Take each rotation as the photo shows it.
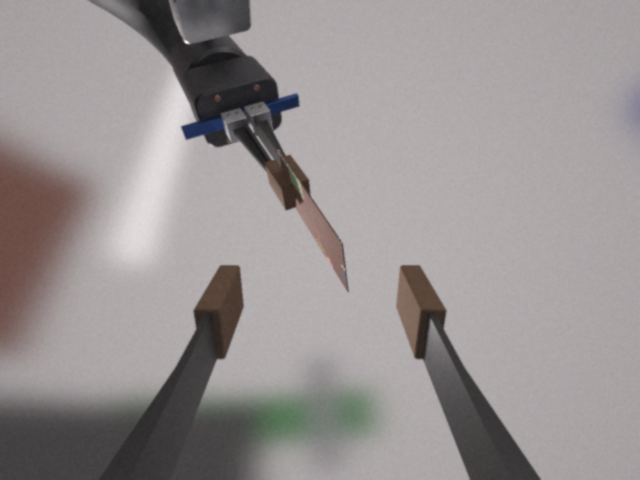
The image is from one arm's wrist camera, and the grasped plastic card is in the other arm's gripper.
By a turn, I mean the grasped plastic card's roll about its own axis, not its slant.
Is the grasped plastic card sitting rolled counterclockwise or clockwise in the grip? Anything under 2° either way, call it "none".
counterclockwise
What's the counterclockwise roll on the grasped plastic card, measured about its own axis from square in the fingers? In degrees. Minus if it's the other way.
6
